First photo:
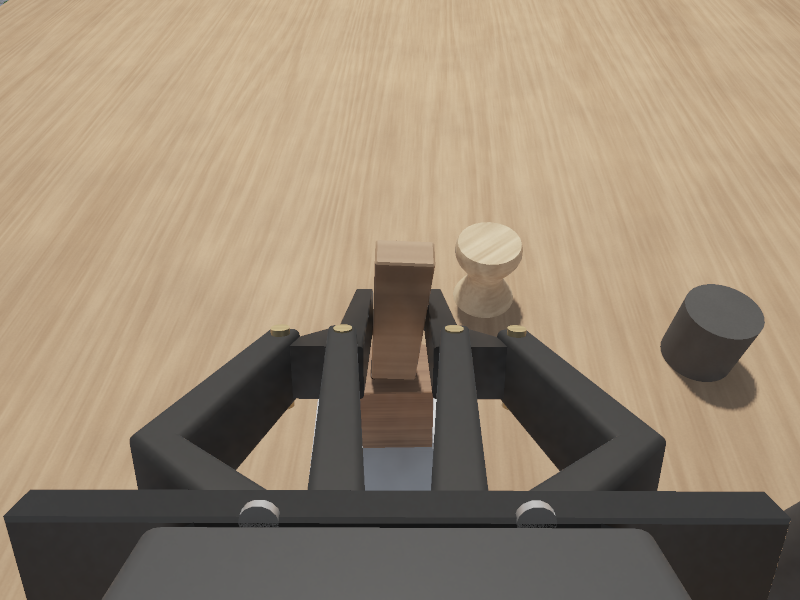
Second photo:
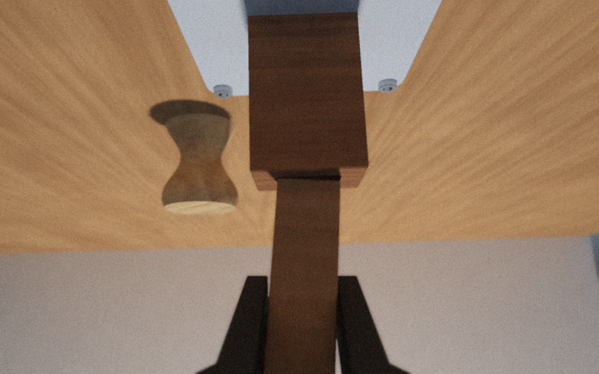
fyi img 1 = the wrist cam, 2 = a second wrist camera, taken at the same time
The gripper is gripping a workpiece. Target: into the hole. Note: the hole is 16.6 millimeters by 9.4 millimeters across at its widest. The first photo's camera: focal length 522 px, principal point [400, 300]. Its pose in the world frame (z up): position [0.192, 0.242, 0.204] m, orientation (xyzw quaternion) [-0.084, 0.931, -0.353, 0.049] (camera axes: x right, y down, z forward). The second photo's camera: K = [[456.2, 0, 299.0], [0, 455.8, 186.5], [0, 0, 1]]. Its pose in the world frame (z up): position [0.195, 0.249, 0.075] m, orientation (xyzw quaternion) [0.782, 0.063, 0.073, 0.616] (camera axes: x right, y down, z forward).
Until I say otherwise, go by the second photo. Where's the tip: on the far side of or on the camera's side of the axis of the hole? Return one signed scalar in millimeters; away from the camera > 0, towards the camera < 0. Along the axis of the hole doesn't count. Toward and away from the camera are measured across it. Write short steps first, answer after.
The second photo: tip at [308, 183], hole at [308, 180]
The first photo: tip at [393, 368], hole at [393, 367]
Let g be the gap along the axis, d the offset away from the second photo's camera, and s the offset to the right in the second photo
s ≈ 0.0 mm
In the second photo it looks 0.8 mm out along the axis: 0.97 g + 0.24 d = 0.8
In the first photo it looks -0.3 mm out along the axis: 0.56 g + 0.82 d + 0.03 s = -0.3
Solving: g = 1.1 mm, d = -1.1 mm
=> -1.1

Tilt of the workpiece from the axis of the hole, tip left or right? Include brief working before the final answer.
Tip at [308, 183]
30 mm back along its center line: [302, 303]
If it were straight, that would be at [313, 303]
The difference has a component of 11.0 px left
At about 4.17 px/mm, that's 11.0 / 4.17 = 2.6 mm
Its rear end leans asin(2.6 / 30) = 5° that way, so its tip points right
=> right

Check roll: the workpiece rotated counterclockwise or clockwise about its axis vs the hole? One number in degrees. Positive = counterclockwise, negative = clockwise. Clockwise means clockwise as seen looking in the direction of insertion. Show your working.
Across its tip, its midline runs from [280, 182] to [337, 185]
Matched to the hole, that would run from [280, 182] to [337, 185]
So it's rolled about 0°
=> 0

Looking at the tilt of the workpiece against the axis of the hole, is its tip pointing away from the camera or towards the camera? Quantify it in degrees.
away, 6°
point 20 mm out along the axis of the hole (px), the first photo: [391, 334]
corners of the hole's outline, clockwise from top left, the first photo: [371, 357], [415, 356], [416, 378], [370, 379]
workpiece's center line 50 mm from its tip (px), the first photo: [401, 284]
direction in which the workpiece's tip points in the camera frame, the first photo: [-0.06, 0.59, 0.81]
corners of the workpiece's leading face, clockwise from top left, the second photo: [279, 177], [338, 180], [336, 190], [280, 187]
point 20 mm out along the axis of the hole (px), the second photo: [311, 257]
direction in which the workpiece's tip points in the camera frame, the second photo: [0.05, -0.94, 0.32]
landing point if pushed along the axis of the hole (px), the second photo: [308, 179]
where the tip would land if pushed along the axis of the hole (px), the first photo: [393, 370]

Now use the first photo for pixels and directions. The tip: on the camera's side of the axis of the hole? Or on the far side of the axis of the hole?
camera's side

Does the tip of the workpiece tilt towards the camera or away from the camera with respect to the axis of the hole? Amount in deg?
away, 6°

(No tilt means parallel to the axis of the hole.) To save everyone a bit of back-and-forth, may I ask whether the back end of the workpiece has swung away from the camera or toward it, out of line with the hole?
Toward

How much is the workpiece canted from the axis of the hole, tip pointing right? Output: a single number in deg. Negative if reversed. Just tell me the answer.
-5

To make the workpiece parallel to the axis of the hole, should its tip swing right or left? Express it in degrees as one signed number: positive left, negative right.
-5
